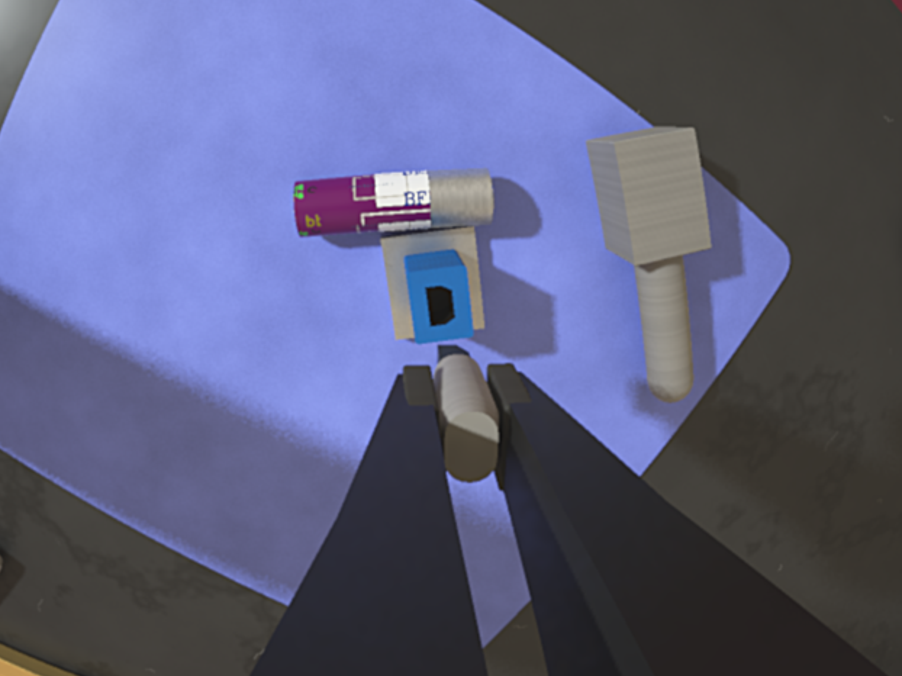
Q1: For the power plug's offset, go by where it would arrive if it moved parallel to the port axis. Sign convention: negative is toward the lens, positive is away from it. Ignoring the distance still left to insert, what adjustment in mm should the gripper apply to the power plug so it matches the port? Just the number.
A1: -4.7
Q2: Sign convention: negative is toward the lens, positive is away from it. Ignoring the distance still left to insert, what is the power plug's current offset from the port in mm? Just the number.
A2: 4.7
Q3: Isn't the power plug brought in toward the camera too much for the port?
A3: No
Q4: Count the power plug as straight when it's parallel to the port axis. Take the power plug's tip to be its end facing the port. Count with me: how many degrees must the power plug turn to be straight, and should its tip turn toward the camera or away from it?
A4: 7 degrees, toward the camera.
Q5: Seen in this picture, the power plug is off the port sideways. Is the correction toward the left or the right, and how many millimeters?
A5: Toward the right, 1.8 mm
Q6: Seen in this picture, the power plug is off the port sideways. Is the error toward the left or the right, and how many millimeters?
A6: Toward the left, 1.8 mm
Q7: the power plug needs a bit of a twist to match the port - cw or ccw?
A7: ccw
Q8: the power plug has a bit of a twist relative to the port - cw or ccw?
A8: cw
